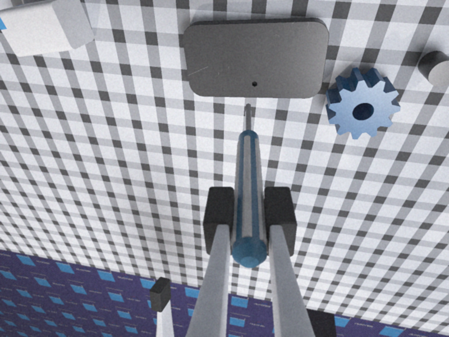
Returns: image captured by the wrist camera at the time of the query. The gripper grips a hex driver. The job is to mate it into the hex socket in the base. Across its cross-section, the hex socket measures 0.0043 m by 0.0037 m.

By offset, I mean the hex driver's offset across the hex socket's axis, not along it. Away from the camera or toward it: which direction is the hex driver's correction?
Toward the camera.
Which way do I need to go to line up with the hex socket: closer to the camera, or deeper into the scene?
Closer to the camera.
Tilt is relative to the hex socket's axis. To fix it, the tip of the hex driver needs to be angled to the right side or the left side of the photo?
It needs to be angled to the right side.
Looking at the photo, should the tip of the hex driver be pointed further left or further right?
It should be pointed further right.
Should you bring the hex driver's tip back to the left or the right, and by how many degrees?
The right, 5°
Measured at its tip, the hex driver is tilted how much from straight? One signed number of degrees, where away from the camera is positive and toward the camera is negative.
+7°
